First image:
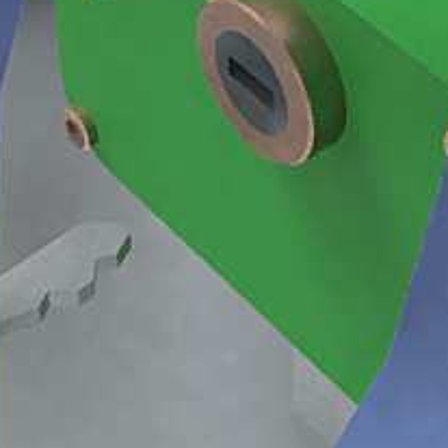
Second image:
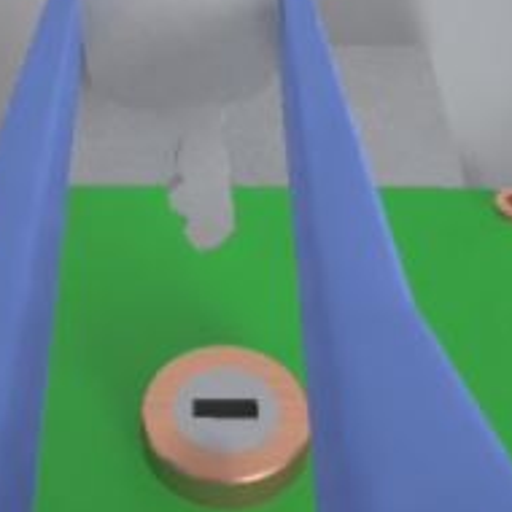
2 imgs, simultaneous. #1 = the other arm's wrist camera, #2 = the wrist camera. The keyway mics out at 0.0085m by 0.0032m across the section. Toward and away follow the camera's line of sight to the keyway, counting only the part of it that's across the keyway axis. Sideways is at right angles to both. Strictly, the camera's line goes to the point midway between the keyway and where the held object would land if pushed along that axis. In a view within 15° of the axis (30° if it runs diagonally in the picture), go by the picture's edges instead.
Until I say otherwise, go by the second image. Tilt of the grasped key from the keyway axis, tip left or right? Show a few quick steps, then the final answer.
Tip at (205, 241)
30 mm back along its center line: (182, 49)
If it were straight, that would be at (206, 48)
The difference has a component of 23.7 px left
At about 8.6 px/mm, that's 23.7 / 8.6 = 2.8 mm
Its rear end leans asin(2.8 / 30) = 5° that way, so its tip points right
Answer: right

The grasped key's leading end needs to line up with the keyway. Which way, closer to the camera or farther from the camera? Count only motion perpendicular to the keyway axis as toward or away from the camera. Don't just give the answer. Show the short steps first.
The second image: tip at (205, 241), keyway at (225, 408)
The first image: tip at (123, 235), keyway at (251, 83)
Let g be the gap along the axis, d the offset away from the second image's camera, and s the offset to the right in the second image
s ≈ -2.9 mm
In the second image it looks 20.1 mm out along the axis: 0.65 g + 0.76 d + 0.01 s = 20.1
In the first image it looks 20.3 mm out along the axis: 0.9 g + 0.34 d + 0.28 s = 20.3
Solving: g = 19.9 mm, d = 9.5 mm
Answer: closer

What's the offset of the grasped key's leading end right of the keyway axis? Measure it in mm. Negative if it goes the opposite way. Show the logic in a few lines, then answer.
Tip at (205, 241), keyway at (225, 408)
Gap along the axis ≈ 20.0 mm
Pushed straight in, it lands at (204, 352)
Its miss has a component of 21.8 px left
Scale that way ≈ 7.56 px/mm
Offset = 21.8 / 7.56 = 2.9 mm
Answer: -2.9
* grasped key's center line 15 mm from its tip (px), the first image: (13, 309)
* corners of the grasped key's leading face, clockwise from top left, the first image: (116, 222), (130, 232), (131, 248), (117, 237)
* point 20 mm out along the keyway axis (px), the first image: (105, 162)
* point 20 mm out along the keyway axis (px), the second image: (227, 296)
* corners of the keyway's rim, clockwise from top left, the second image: (192, 398), (257, 399), (258, 419), (192, 418)
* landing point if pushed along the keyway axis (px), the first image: (266, 153)
